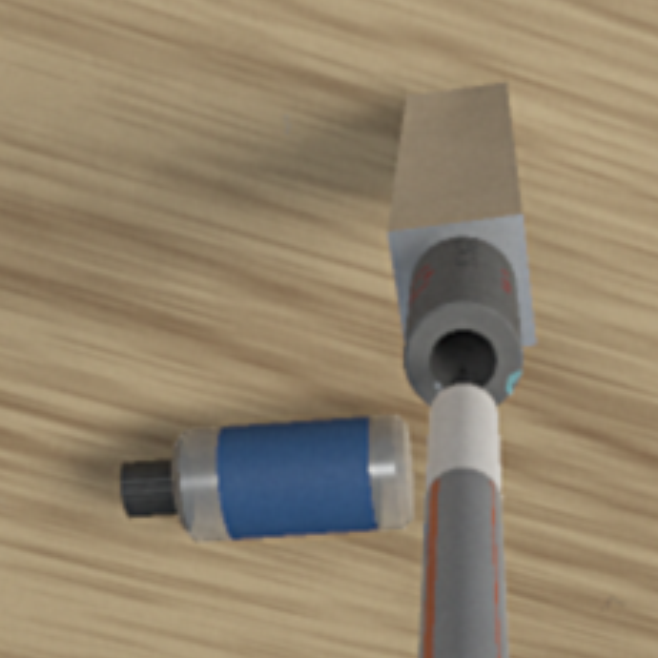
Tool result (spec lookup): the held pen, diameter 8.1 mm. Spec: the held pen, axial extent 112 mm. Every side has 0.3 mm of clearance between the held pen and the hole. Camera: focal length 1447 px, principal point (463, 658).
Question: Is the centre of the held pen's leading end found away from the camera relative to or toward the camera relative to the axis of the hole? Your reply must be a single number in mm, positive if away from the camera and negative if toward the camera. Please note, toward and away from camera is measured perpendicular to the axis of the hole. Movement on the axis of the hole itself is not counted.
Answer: +1.3
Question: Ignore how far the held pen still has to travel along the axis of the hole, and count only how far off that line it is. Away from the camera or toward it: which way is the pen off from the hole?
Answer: away
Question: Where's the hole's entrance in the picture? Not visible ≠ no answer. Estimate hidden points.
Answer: (463, 361)
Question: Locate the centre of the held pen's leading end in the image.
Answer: (463, 371)
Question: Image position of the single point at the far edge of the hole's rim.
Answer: (463, 393)
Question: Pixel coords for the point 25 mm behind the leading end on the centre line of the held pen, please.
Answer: (463, 456)
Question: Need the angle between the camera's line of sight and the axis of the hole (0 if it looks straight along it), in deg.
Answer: 22 degrees
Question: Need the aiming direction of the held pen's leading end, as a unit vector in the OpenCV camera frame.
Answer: [0.00, -0.55, 0.84]
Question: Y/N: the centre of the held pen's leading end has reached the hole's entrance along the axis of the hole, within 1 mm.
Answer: Yes
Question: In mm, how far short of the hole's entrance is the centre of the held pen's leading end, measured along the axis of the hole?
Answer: 0.1 mm
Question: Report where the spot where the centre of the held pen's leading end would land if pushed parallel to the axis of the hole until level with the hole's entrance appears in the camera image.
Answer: (463, 371)
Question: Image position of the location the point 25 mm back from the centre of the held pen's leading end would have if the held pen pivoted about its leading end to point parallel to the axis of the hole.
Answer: (463, 456)
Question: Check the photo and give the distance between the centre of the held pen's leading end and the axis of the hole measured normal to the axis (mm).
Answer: 1.3 mm
